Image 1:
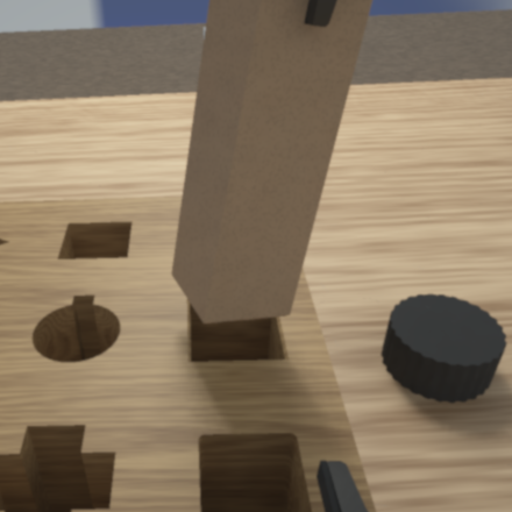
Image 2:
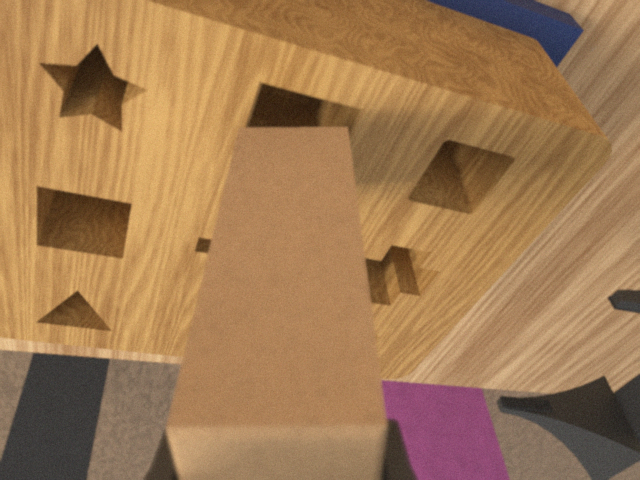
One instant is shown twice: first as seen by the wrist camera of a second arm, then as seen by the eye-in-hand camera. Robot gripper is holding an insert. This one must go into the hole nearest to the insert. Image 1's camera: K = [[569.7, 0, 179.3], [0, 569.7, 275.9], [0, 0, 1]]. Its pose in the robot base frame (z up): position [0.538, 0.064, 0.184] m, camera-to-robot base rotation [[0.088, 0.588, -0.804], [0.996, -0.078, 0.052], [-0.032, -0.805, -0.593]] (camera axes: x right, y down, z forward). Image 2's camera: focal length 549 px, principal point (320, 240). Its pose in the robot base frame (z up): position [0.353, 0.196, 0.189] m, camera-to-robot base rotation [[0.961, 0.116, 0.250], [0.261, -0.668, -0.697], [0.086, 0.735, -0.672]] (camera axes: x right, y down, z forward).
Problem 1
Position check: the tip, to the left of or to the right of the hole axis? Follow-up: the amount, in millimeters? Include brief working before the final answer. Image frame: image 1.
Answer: Tip at (227, 296), hole at (234, 327)
Gap along the axis ≈ 13.5 mm
Pushed straight in, it lands at (227, 326)
Its miss has a component of 7.3 px to the left
Scale that way ≈ 2.79 px/mm
Offset = 7.3 / 2.79 = 2.6 mm
Final answer: 2.6 mm left
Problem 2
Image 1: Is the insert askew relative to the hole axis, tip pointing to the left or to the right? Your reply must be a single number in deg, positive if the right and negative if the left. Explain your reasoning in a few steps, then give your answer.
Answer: Tip at (227, 296)
50 mm back along its center line: (255, 157)
If it were straight, that would be at (231, 164)
The difference has a component of 24.6 px to the right
At about 3.35 px/mm, that's 24.6 / 3.35 = 7.3 mm
Its rear end leans asin(7.3 / 50) = 8° that way, so its tip points to the left
Final answer: -8
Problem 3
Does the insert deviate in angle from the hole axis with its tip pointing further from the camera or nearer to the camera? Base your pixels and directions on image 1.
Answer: nearer
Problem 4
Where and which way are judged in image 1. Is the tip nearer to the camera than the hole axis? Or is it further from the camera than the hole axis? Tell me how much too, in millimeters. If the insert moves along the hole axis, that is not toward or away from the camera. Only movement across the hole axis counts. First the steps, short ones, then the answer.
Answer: Image 1: tip at (227, 296), hole at (234, 327)
Image 2: tip at (294, 173), hole at (296, 139)
Let g be the gap along the axis, d the offset away from image 1's camera, and s the offset to the right in image 1
s ≈ -2.6 mm
In image 1 it looks 10.4 mm out along the axis: 0.75 g + 0.66 d + 0.01 s = 10.4
In image 2 it looks 9.9 mm out along the axis: 0.61 g - 0.37 d - 0.7 s = 9.9
Solving: g = 13.5 mm, d = 0.4 mm
Final answer: 0.4 mm further
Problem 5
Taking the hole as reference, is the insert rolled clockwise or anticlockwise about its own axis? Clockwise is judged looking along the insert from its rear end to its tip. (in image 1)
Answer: anticlockwise
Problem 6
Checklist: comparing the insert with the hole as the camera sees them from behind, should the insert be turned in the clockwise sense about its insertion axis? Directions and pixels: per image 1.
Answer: Yes
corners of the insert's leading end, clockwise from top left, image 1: (175, 278), (247, 274), (284, 316), (205, 323)
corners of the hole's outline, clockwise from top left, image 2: (262, 84), (361, 111), (325, 185), (235, 166)
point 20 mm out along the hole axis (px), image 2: (300, 181)
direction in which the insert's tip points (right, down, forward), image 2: [-0.02, -0.59, 0.81]
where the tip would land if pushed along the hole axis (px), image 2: (292, 145)
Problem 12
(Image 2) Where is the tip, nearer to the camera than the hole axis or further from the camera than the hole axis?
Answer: further
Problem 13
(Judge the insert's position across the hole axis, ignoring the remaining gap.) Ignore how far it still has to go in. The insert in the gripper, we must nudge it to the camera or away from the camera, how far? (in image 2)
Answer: To the camera, 2.1 mm.
